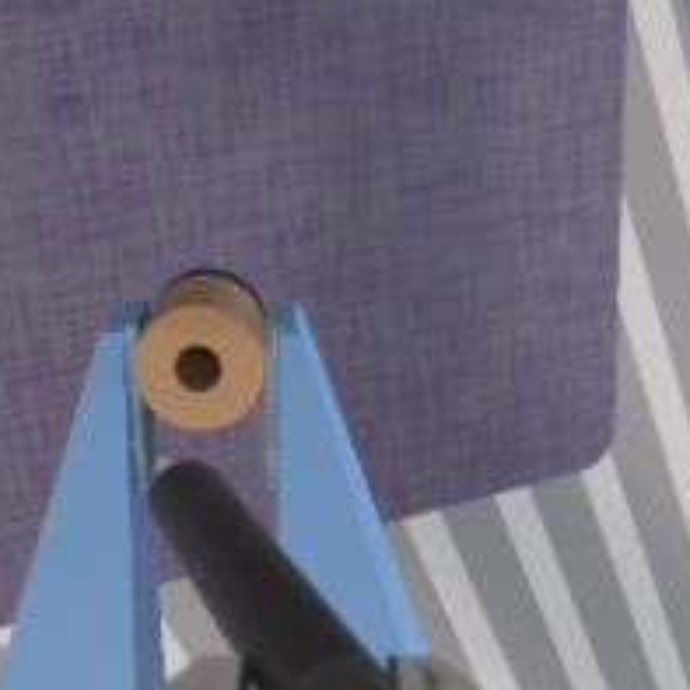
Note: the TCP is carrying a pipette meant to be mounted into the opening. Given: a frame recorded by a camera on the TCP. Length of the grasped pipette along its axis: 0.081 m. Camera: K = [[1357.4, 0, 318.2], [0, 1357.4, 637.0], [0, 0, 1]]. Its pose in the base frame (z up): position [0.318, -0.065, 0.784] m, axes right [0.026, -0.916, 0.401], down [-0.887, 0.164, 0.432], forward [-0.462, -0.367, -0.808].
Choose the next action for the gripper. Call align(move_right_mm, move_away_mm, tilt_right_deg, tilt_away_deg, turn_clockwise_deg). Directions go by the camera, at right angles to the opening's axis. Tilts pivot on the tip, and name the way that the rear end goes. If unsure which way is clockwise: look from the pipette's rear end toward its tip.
align(1.4, -3.8, -13, 11, 0)

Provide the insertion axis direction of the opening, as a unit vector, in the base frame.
[0.00, -0.40, -0.92]

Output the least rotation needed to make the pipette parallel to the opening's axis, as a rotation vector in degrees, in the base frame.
[-16, -6, 2]

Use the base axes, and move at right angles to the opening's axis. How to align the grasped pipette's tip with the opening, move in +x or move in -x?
+x

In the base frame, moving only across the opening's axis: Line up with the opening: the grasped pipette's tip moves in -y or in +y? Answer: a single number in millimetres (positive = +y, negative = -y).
-2

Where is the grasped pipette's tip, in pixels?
(161, 460)

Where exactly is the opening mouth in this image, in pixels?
(198, 368)

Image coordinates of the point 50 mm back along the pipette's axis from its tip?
(250, 586)

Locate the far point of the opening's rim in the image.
(191, 390)

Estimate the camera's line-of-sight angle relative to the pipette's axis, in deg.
17°

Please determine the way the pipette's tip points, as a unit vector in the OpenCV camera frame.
[-0.27, -0.35, 0.89]

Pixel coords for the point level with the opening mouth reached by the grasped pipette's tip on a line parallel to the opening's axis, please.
(182, 390)

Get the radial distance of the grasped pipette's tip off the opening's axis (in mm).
4 mm
